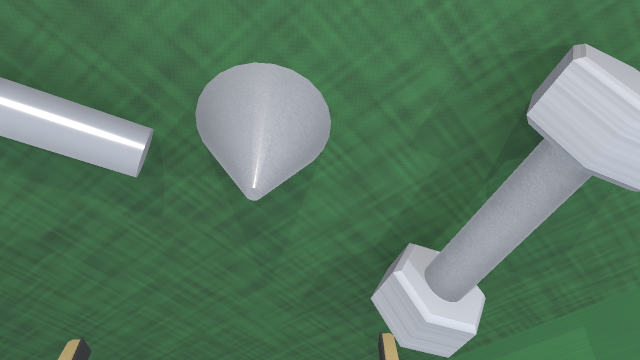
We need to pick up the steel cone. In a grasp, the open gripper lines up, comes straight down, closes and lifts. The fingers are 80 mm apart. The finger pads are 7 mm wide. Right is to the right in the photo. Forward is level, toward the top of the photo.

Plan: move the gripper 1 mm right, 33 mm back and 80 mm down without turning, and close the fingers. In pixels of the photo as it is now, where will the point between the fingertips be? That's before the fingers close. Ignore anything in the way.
(267, 220)

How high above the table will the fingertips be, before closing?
32 mm

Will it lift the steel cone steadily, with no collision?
No.

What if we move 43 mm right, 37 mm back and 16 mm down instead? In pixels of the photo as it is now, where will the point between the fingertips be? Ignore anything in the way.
(372, 354)

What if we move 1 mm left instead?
(229, 341)
